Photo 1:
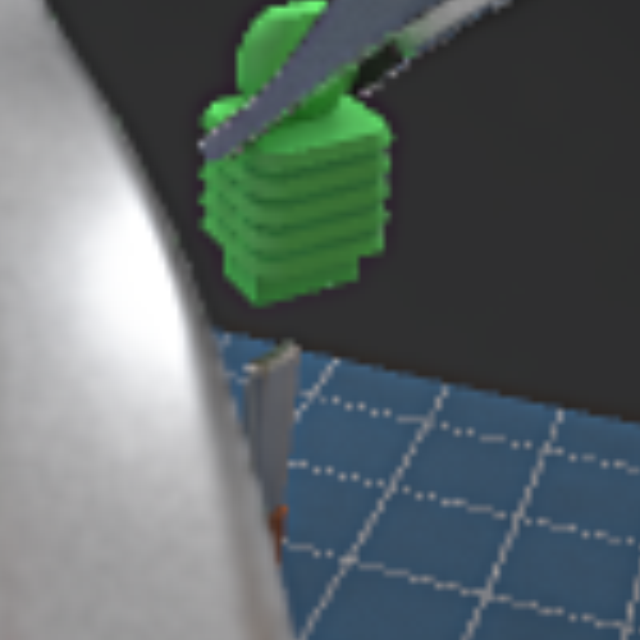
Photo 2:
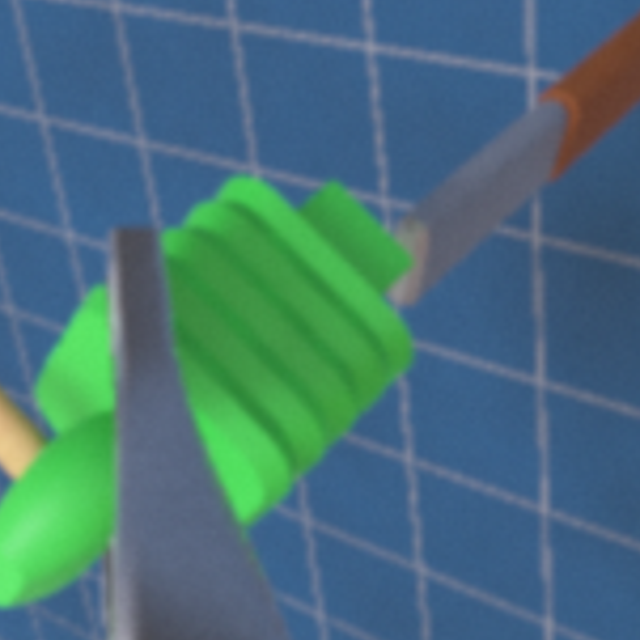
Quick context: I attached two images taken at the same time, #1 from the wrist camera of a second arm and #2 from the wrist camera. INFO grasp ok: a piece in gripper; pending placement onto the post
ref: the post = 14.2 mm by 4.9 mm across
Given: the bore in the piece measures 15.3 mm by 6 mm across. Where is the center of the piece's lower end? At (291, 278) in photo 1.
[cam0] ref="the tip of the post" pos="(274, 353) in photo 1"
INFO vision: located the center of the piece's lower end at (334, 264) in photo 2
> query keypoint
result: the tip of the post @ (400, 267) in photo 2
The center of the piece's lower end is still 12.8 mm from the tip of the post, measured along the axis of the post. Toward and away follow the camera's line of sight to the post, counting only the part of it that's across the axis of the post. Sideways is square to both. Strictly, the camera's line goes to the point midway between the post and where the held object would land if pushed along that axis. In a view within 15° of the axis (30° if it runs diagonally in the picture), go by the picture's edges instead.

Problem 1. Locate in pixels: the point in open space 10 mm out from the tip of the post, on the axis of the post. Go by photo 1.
(278, 307)
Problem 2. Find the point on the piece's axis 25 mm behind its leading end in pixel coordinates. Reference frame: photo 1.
(295, 161)
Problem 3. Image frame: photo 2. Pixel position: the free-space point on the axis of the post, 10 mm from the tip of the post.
(356, 306)
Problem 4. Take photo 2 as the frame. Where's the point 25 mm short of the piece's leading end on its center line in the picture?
(198, 388)
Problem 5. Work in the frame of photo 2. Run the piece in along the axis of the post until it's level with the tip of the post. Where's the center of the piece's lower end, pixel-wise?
(393, 215)
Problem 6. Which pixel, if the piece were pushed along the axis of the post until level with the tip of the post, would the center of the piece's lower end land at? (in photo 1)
(285, 335)
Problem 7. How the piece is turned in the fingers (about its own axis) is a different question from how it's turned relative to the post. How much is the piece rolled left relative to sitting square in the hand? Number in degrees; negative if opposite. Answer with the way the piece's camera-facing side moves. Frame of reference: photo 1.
25
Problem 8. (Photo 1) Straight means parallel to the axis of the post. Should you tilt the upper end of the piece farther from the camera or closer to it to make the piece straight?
farther
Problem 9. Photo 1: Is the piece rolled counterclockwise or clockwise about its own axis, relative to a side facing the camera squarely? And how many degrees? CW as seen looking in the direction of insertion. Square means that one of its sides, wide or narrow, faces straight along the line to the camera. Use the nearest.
30° counterclockwise
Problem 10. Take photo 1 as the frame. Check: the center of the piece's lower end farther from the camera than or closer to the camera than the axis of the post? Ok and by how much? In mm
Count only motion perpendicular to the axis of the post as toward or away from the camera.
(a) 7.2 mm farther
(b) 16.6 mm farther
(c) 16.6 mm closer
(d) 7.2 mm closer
a
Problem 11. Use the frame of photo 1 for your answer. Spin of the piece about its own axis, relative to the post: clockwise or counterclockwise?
Clockwise
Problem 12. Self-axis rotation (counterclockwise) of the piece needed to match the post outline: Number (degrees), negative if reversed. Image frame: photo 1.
25
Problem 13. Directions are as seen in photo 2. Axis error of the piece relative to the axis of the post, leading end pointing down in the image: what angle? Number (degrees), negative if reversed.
-2
